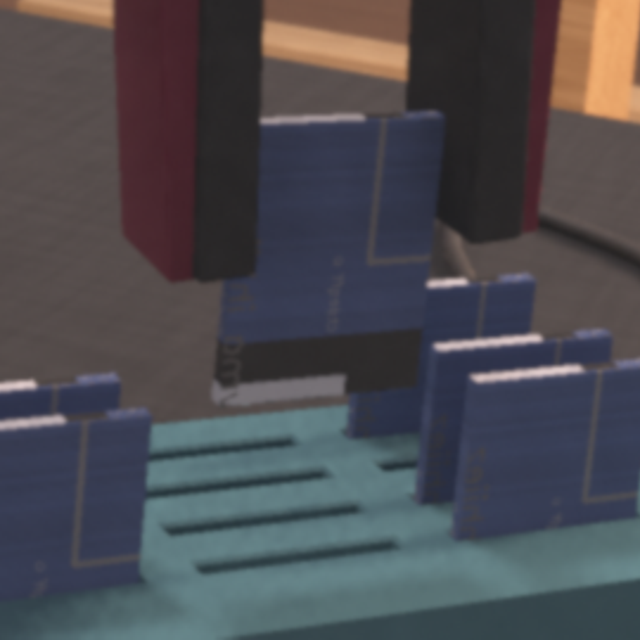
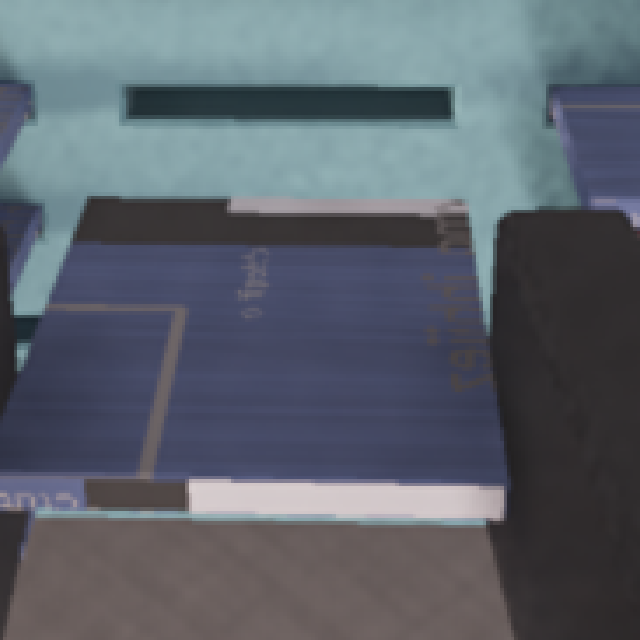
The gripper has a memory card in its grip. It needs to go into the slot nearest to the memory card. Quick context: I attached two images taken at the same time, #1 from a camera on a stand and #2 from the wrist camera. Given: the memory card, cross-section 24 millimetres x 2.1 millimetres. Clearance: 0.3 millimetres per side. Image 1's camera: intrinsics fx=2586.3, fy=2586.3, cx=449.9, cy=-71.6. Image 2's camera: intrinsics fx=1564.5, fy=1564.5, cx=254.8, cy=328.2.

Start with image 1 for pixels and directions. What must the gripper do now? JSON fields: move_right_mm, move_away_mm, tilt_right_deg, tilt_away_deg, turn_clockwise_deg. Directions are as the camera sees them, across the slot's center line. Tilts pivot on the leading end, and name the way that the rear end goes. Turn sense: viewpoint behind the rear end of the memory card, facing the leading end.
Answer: {"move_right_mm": 0.0, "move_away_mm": -0.1, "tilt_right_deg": 0, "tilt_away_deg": 0, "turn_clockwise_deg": 0}
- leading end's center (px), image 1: x=315, y=394
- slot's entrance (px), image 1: x=300, y=554
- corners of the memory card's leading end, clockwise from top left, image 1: x=211, y=399, x=408, y=381, x=416, y=388, x=218, y=407
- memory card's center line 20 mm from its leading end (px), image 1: x=332, y=222
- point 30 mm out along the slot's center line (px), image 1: x=324, y=302
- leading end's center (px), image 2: x=276, y=212
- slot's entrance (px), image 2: x=288, y=105
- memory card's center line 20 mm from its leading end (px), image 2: x=258, y=367
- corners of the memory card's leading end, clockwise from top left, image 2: x=88, y=195, x=466, y=199, x=465, y=229, x=90, y=225
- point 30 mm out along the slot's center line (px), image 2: x=268, y=286
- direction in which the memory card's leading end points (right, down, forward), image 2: [0.06, -0.47, 0.88]
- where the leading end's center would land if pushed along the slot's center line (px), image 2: x=288, y=106
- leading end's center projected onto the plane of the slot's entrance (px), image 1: x=300, y=554
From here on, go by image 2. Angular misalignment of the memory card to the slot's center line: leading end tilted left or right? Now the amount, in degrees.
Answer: 0°
